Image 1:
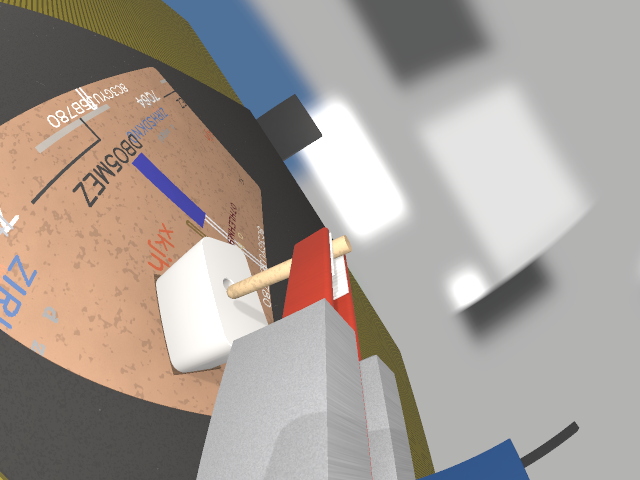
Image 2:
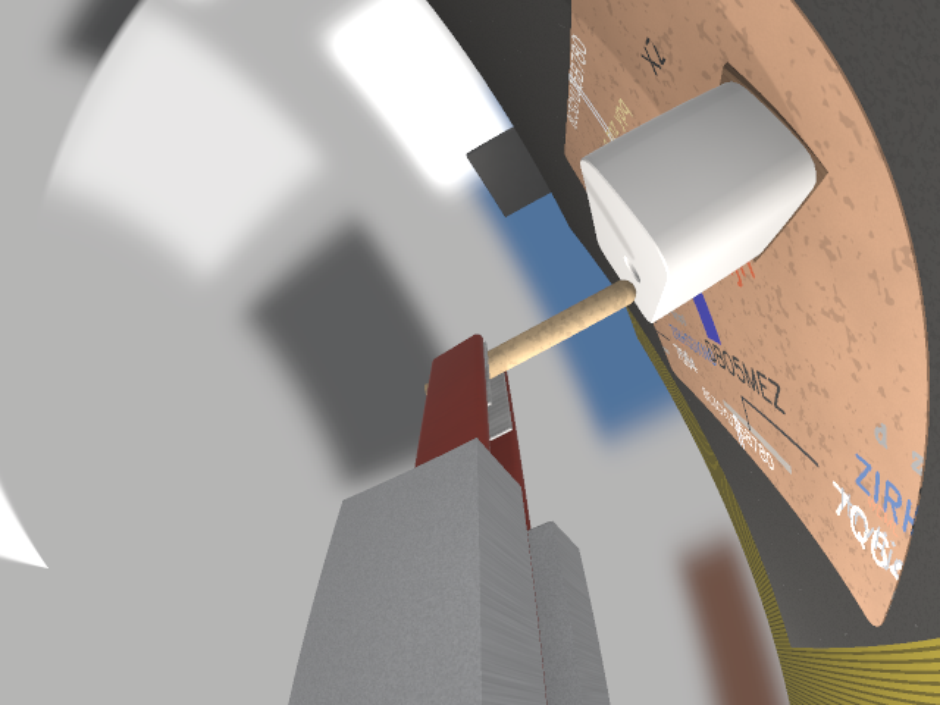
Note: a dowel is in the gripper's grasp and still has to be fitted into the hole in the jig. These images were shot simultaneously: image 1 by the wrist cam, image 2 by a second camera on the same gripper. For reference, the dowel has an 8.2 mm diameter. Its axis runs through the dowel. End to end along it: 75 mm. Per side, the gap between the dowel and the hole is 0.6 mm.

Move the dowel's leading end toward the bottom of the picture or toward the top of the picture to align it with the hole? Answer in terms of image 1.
up

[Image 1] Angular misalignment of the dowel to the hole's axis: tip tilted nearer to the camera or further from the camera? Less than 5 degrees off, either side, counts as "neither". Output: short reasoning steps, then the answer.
If it were straight, the dowel would be seen about 51° from end-on
It's seen about 49° from end-on
Its rear end leans 51 - 49 = 2° nearer to the camera, so its tip points further from the camera
Final answer: neither

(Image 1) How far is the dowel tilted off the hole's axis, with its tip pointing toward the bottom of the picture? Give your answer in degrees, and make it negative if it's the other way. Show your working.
Tip at (228, 293)
50 mm back along its center line: (301, 263)
If it were straight, that would be at (296, 250)
The difference has a component of 13.0 px toward the bottom of the picture
At about 2.05 px/mm, that's 13.0 / 2.05 = 6.3 mm
Its rear end leans asin(6.3 / 50) = 7° that way, so its tip points toward the top of the picture
Final answer: -7

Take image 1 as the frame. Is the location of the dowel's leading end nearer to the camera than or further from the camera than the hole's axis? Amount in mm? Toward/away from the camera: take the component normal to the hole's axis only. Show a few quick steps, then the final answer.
Image 1: tip at (228, 293), hole at (229, 285)
Image 2: tip at (634, 287), hole at (632, 269)
Let g be the gap along the axis, d the offset away from image 1's camera, and s the offset downward in image 1
s ≈ 4.1 mm
In image 1 it looks -3.0 mm out along the axis: 0.79 g + 0.61 d - 0.01 s = -3.0
In image 2 it looks 5.1 mm across the axis (down is positive): -0.74 d - 0.67 s = 5.1
Solving: g = 4.4 mm, d = -10.6 mm
Final answer: 10.6 mm nearer

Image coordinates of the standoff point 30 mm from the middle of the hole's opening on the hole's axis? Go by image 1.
(264, 262)

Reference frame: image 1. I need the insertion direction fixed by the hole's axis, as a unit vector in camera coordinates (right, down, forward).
[-0.82, 0.51, 0.26]

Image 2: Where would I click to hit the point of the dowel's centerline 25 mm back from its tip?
(567, 323)

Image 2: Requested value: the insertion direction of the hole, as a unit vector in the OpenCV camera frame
[0.82, -0.50, -0.28]

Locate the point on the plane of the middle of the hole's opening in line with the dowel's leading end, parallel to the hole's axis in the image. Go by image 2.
(645, 280)

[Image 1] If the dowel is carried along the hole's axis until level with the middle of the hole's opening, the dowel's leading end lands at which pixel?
(224, 297)

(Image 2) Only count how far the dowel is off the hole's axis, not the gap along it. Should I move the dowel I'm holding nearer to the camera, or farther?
I should move it farther.

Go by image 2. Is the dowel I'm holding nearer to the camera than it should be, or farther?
It's nearer than it should be.
